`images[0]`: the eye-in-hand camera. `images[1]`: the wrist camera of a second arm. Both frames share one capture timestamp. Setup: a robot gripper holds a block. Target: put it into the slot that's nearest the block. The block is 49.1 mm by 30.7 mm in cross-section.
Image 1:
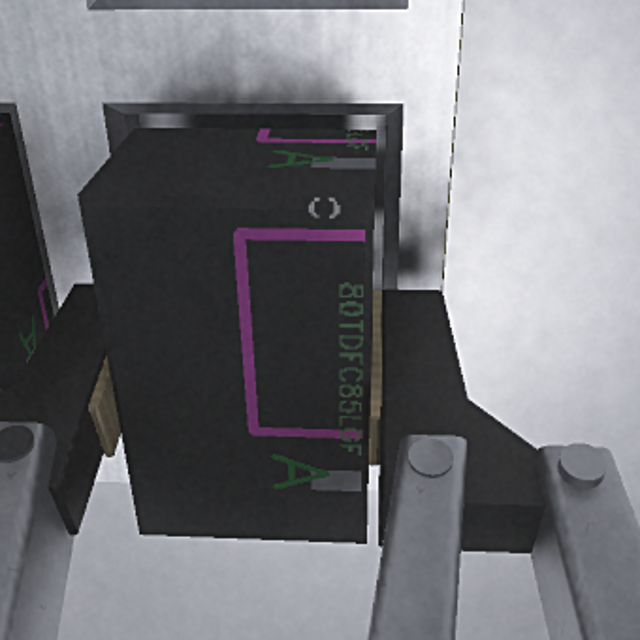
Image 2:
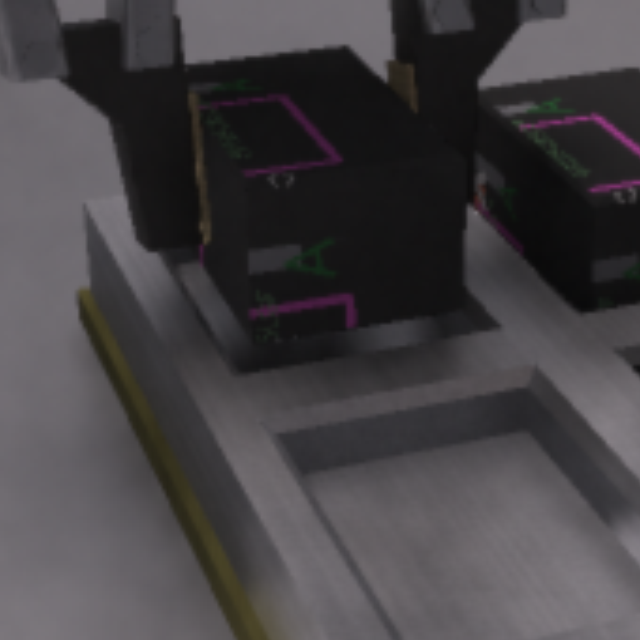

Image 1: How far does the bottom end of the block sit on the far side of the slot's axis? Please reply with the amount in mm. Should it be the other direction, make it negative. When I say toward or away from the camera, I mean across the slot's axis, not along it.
-1.9

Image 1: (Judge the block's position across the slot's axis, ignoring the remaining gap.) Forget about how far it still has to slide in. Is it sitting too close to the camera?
Yes

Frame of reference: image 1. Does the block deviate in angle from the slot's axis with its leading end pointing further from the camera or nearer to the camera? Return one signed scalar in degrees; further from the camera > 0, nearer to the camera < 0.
-0.1

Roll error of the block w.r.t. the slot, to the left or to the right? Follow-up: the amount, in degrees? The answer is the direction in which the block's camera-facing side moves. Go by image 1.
0.0°

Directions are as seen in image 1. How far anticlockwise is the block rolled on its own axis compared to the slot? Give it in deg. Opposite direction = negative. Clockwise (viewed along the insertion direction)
0.0

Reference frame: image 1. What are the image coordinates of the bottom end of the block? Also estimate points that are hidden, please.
(264, 294)

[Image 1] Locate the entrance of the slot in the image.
(262, 297)

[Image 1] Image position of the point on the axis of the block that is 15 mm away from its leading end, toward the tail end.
(249, 353)

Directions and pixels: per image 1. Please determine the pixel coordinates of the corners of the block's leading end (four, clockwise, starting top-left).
(144, 132), (369, 134), (364, 427), (182, 422)

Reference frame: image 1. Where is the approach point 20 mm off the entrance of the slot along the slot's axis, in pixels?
(243, 377)

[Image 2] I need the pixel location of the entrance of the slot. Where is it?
(307, 268)

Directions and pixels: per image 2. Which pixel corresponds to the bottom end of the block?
(306, 260)

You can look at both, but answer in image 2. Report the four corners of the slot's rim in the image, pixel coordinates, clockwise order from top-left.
(150, 217), (361, 185), (484, 324), (243, 367)

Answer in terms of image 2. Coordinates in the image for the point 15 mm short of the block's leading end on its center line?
(304, 165)

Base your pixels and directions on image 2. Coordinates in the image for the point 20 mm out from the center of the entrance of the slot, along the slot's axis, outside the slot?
(303, 142)

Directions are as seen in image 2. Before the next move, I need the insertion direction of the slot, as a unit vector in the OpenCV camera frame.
[0.00, 0.91, 0.41]

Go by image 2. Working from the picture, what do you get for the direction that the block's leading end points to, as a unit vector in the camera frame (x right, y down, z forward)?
[0.00, 0.91, 0.41]

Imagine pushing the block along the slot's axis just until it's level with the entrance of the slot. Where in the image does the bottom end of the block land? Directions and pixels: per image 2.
(307, 273)

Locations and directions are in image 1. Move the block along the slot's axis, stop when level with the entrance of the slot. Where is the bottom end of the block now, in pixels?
(266, 287)
